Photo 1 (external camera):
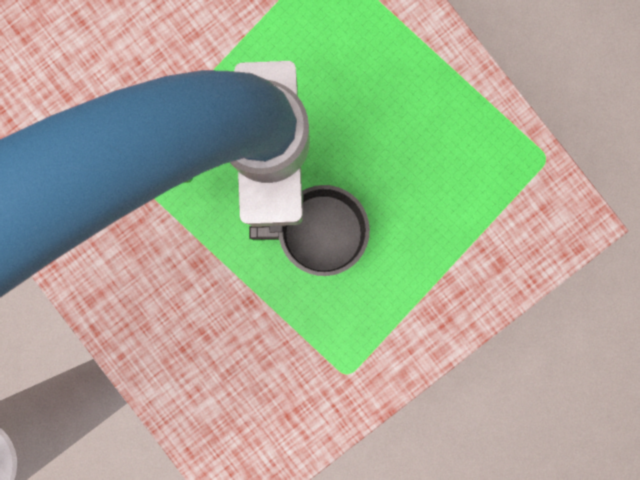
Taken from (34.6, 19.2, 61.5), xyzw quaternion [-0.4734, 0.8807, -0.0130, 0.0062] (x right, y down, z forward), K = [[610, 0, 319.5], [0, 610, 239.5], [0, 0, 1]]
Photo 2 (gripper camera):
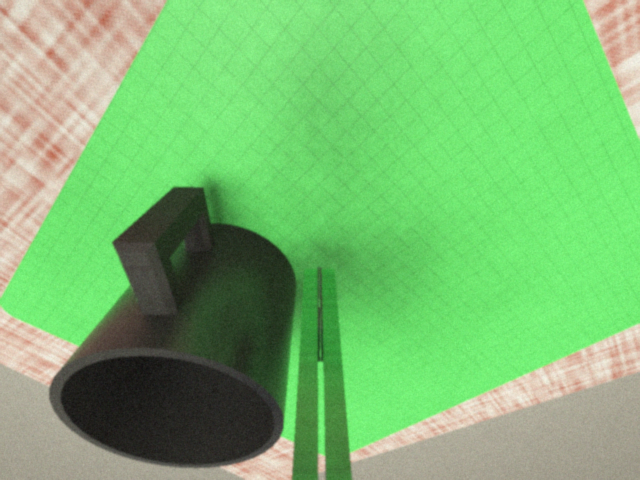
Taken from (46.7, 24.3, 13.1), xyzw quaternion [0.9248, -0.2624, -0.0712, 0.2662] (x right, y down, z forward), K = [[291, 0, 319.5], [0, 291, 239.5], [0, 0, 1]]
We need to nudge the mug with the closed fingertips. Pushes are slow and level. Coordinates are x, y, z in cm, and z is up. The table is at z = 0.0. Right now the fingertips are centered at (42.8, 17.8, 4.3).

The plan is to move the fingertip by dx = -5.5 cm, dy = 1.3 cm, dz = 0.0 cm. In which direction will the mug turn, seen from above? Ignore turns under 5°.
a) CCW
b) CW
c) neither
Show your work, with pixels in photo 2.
The push goes from (319, 283) to (195, 316).
In photo 2, it goes mostly left.
The center of mass is at (208, 317). Projected to the push's height, it's at (200, 336).
The push's line passes above the center of mass.
Pushing left, above the center of mass, turns it counterclockwise.
Answer: a
